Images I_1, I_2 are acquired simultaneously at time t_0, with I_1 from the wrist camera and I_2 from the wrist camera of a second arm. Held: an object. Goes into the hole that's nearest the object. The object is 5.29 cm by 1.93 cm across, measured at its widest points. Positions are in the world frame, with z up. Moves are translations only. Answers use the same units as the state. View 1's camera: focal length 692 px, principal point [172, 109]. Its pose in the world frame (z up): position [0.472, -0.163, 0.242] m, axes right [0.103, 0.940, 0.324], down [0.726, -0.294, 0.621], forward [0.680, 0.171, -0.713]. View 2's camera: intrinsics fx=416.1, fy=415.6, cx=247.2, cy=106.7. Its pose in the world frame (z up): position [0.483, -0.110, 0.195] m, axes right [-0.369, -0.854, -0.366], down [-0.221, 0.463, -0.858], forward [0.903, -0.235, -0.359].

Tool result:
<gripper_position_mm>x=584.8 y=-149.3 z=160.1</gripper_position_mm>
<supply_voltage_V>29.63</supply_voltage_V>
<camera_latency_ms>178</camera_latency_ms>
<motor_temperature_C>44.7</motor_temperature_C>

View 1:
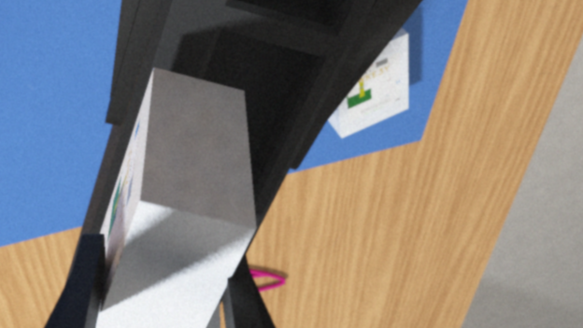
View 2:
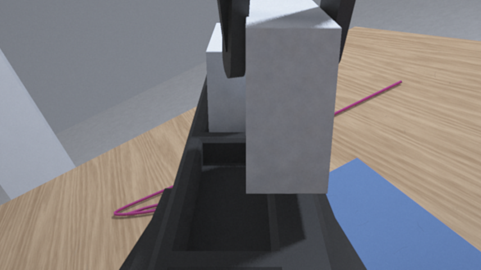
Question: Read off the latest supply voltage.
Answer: 29.63 V
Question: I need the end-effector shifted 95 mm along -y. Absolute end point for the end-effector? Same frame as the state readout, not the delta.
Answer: x=584.8 y=-244.3 z=160.1
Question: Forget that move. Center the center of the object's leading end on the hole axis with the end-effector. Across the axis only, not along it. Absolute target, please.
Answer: x=586.0 y=-135.4 z=165.4
